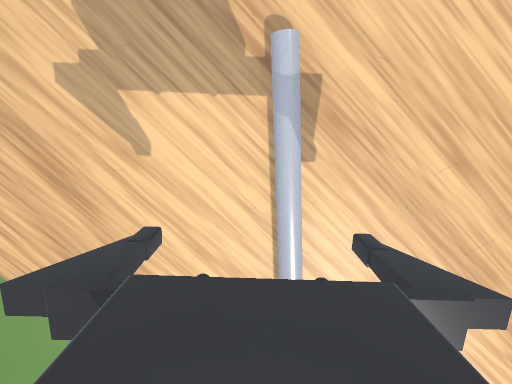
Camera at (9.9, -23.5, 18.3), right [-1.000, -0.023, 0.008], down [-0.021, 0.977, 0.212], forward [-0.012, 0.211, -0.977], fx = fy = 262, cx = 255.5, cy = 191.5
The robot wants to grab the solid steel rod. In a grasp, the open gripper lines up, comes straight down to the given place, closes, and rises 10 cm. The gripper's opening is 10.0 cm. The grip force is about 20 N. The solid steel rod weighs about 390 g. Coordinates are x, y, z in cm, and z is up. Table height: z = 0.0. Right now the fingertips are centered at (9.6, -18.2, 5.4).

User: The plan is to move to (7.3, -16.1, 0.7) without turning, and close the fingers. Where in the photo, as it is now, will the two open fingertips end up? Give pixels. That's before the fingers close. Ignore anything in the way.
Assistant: (217, 240) and (356, 244)

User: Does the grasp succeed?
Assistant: Yes

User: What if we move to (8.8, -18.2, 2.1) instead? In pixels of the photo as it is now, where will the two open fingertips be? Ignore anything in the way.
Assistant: (191, 217) and (345, 222)

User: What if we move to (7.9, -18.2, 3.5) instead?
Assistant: (201, 224) and (368, 230)

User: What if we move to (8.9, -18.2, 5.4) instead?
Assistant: (174, 235) and (364, 242)

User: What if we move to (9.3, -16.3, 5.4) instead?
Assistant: (169, 268) and (353, 274)
